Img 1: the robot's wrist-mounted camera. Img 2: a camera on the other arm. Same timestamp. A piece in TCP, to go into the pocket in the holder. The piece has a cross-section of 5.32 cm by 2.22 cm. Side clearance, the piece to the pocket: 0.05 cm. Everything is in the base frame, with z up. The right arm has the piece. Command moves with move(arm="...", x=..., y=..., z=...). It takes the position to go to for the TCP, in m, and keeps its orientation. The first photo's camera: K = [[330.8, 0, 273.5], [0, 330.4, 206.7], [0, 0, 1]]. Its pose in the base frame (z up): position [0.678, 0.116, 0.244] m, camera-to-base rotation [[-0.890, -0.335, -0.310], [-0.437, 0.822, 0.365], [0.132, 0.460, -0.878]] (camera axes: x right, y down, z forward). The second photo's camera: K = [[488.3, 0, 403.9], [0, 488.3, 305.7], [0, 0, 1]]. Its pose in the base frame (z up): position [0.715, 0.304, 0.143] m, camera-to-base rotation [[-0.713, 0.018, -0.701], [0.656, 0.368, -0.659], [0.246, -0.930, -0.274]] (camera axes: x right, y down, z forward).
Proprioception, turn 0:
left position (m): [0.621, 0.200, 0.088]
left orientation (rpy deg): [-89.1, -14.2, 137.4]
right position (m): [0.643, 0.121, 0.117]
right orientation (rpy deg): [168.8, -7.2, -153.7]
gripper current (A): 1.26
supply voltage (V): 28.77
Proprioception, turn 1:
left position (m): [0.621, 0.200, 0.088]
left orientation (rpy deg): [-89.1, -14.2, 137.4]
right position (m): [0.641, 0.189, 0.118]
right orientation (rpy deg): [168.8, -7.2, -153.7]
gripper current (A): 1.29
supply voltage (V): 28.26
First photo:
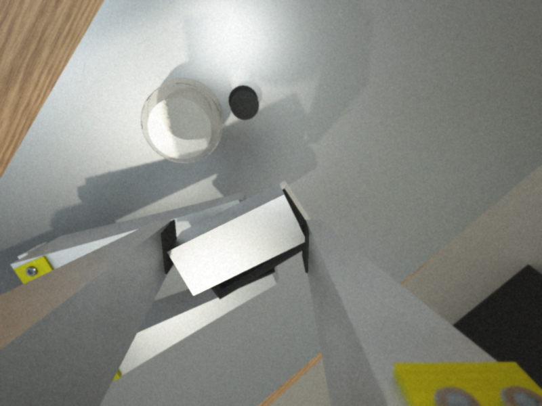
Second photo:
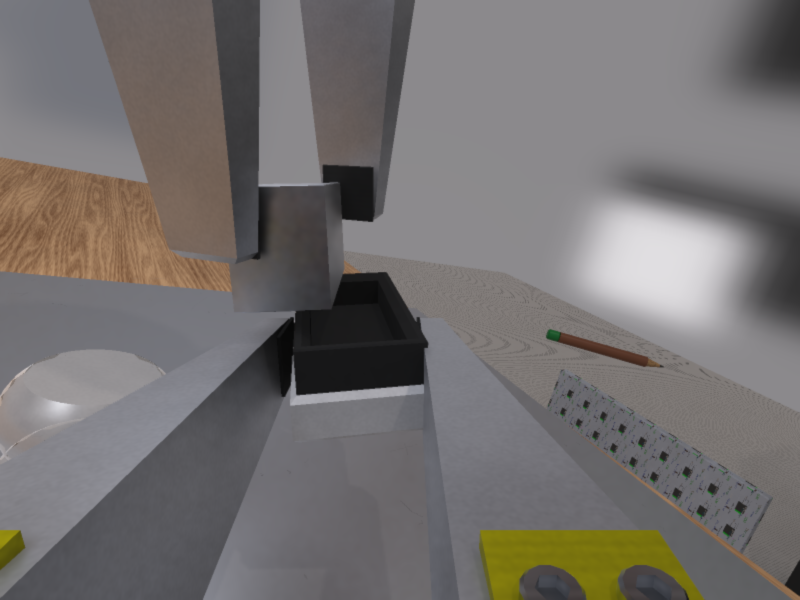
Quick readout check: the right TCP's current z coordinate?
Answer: 0.118
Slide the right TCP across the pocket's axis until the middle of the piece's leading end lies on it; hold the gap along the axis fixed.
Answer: move(arm="right", x=0.631, y=0.199, z=0.121)
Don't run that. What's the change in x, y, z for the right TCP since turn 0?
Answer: [-0.002, 0.068, 0.001]
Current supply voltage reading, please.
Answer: 28.26 V
